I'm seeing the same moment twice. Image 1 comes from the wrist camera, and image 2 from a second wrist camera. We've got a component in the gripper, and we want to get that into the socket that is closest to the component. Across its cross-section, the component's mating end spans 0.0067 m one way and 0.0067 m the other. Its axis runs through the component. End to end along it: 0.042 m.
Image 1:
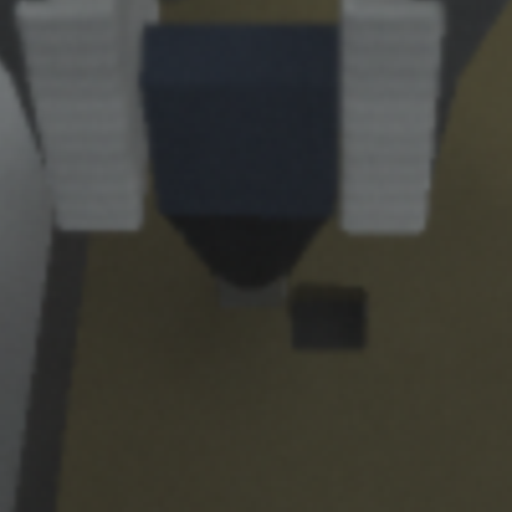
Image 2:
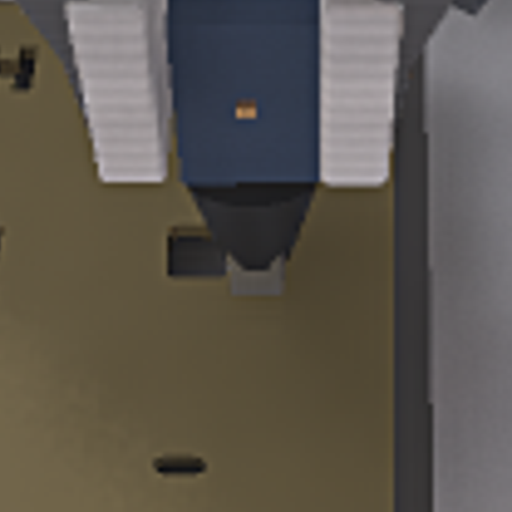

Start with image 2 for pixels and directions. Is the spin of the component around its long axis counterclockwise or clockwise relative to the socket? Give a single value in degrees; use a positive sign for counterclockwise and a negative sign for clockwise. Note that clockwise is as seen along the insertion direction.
2
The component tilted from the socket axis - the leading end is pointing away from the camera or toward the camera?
toward
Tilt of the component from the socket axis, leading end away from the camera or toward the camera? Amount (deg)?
toward, 10°
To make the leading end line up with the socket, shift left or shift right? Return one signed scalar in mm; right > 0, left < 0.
-7
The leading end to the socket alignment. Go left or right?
left
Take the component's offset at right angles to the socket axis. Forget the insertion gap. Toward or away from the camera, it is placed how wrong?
Too much toward the camera
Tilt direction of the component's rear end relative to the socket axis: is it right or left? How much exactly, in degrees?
right, 1°
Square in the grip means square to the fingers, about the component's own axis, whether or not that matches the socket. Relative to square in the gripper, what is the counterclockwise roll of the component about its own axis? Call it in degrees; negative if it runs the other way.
0
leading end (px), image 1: (251, 277)
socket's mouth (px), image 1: (328, 316)
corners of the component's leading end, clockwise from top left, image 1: (219, 246), (286, 246), (285, 308), (217, 307)
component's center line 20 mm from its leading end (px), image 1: (247, 184)
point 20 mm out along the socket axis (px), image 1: (331, 195)
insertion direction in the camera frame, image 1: [0.00, 0.57, 0.82]
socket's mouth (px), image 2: (198, 251)
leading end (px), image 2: (257, 275)
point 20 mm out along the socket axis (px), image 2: (186, 160)
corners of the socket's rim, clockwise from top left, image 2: (170, 225), (230, 226), (226, 278), (165, 276)
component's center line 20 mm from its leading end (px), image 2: (251, 161)
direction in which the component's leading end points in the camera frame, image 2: [0.01, 0.68, 0.73]
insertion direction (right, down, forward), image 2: [0.01, 0.55, 0.83]
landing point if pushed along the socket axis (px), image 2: (257, 278)
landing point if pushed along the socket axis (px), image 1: (252, 282)
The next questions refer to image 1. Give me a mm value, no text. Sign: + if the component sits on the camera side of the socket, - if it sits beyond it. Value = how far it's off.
-4
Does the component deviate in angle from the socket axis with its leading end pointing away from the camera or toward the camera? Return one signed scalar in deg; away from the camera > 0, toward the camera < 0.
10
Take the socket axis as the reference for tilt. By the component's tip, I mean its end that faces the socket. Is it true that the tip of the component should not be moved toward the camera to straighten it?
No
